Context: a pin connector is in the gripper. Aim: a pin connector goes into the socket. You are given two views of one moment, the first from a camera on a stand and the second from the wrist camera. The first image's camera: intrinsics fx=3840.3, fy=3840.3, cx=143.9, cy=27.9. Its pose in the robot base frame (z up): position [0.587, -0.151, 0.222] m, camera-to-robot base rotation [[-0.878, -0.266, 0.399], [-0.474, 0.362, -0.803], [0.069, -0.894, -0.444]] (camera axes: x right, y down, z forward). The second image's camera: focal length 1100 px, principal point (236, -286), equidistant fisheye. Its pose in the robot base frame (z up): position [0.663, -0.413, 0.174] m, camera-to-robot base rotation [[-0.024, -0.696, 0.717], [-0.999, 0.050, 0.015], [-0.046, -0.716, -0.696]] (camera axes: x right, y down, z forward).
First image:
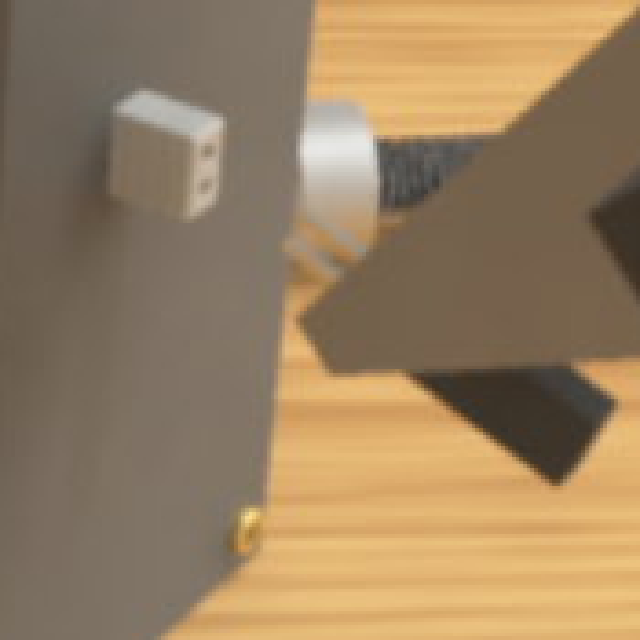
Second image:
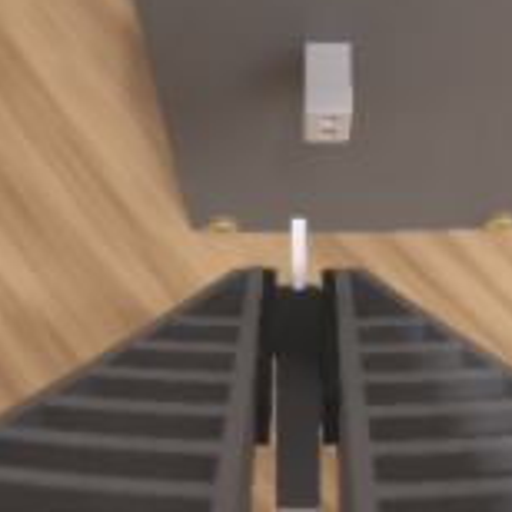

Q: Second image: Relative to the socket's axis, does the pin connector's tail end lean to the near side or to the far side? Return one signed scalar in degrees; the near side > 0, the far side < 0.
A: -20
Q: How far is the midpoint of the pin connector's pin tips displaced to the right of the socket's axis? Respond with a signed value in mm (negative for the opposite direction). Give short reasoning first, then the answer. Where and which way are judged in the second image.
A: Tip at (298, 218), socket at (327, 127)
Gap along the axis ≈ 10.6 mm
Pushed straight in, it lands at (299, 129)
Its miss has a component of 28.2 px left
Scale that way ≈ 9.15 px/mm
Offset = 28.2 / 9.15 = 3.1 mm
=> -3.1
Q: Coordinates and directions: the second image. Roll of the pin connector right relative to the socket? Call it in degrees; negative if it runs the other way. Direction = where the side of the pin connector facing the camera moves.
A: 0
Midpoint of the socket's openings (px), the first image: (206, 171)
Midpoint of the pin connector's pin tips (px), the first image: (293, 227)
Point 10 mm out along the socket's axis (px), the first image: (305, 206)
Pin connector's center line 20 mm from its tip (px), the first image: (480, 366)
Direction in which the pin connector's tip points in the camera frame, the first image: [-0.78, -0.57, 0.26]
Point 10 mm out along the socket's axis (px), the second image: (327, 211)
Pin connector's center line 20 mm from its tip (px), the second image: (298, 401)
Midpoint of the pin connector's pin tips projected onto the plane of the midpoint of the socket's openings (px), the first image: (188, 189)
